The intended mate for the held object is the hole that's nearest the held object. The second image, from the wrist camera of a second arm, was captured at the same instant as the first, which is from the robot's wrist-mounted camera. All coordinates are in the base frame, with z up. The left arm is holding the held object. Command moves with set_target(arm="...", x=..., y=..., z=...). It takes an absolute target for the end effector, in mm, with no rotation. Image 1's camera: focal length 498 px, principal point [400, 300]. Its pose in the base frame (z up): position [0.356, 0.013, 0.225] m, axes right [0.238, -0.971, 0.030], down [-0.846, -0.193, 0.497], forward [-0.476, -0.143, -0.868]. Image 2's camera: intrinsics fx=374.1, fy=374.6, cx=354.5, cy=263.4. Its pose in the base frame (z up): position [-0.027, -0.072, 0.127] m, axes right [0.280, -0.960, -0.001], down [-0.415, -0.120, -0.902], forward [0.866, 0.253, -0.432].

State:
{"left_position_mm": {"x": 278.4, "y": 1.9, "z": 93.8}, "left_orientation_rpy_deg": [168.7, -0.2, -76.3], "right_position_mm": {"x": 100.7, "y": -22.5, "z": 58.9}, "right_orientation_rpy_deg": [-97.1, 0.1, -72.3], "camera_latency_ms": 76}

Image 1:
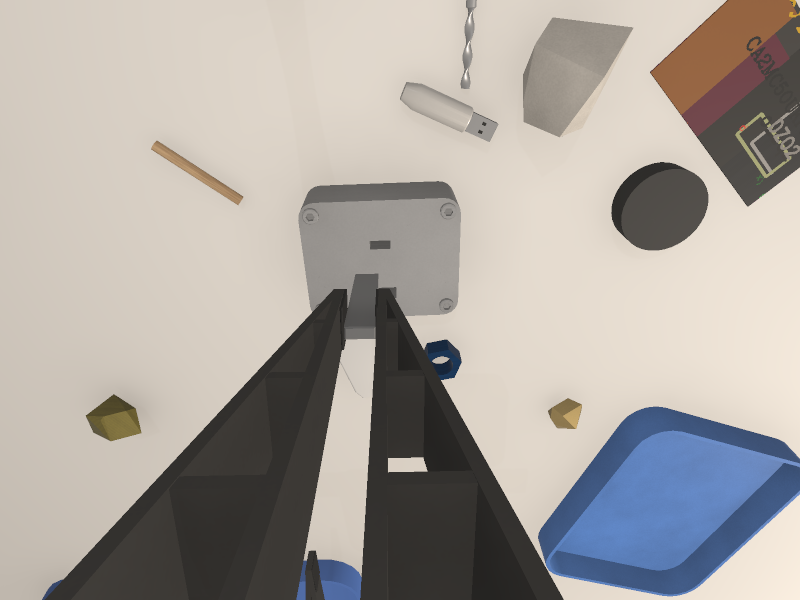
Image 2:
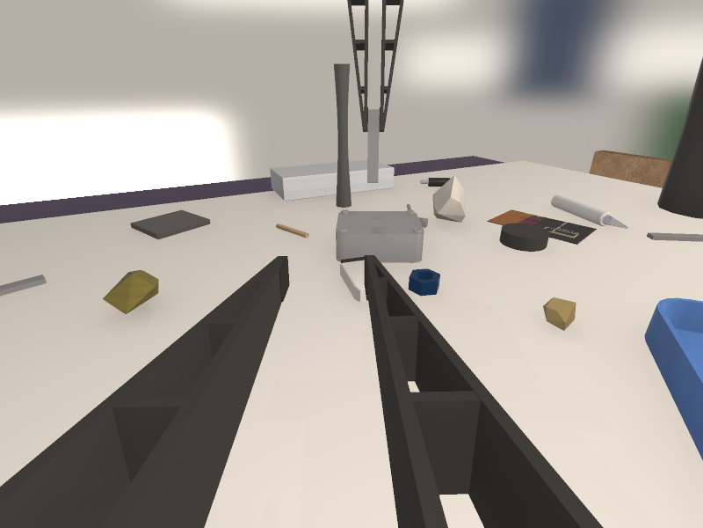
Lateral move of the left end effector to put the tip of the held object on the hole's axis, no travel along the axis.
set_target(arm="left", x=280.1, y=-2.7, z=93.8)
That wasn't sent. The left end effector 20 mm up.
set_target(arm="left", x=278.4, y=1.9, z=113.8)
